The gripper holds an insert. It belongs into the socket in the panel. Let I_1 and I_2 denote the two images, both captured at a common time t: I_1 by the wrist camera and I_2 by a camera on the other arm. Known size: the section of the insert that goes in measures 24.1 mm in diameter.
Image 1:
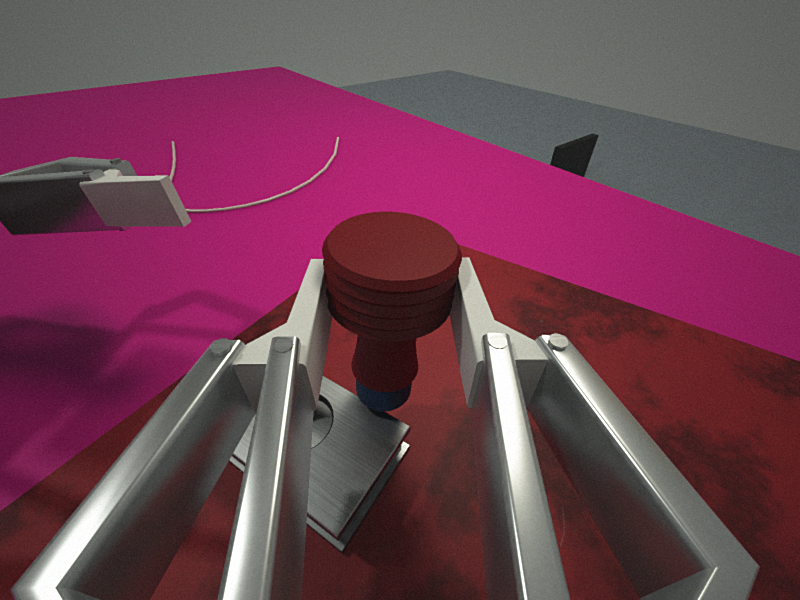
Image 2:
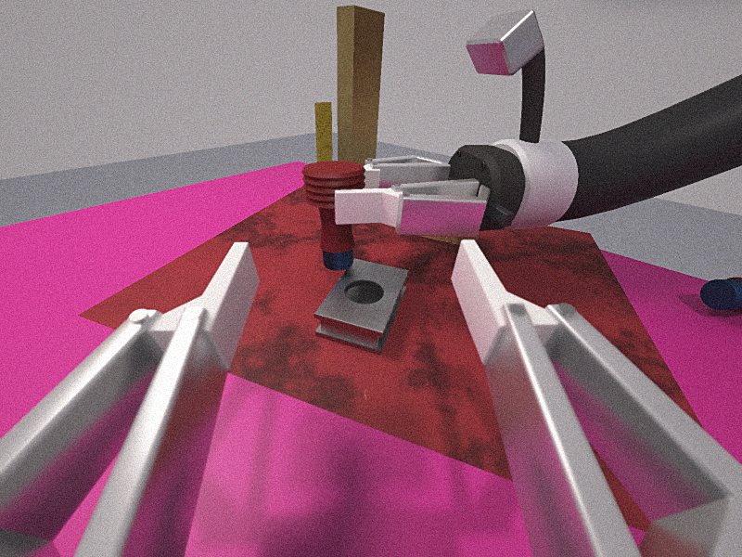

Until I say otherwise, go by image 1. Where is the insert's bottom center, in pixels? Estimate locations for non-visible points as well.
(383, 388)

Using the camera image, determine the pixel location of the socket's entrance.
(298, 420)

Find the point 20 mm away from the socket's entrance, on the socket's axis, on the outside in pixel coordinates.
(289, 392)

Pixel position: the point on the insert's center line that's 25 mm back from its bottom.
(386, 350)

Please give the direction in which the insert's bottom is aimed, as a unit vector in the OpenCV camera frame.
[-0.07, 0.76, 0.64]

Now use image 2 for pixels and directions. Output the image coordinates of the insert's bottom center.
(338, 263)

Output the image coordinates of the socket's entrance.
(364, 291)

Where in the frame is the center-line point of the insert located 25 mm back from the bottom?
(337, 234)

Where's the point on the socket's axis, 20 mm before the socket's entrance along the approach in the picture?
(365, 268)

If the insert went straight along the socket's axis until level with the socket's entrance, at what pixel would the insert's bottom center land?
(338, 267)

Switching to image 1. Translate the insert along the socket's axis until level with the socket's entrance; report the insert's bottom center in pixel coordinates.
(383, 393)

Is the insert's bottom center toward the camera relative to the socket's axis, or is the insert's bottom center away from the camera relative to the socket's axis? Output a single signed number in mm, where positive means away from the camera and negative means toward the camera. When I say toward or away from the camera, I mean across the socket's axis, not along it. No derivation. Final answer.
3.6

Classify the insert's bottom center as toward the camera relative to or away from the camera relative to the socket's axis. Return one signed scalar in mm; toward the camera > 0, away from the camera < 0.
-3.6

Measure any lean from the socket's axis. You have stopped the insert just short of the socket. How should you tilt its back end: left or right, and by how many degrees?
Left, 4°

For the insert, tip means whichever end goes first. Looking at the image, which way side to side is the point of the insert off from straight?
Left

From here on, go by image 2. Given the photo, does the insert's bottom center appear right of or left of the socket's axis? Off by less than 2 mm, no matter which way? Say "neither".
Left

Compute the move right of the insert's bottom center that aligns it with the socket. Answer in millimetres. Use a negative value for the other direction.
20.3
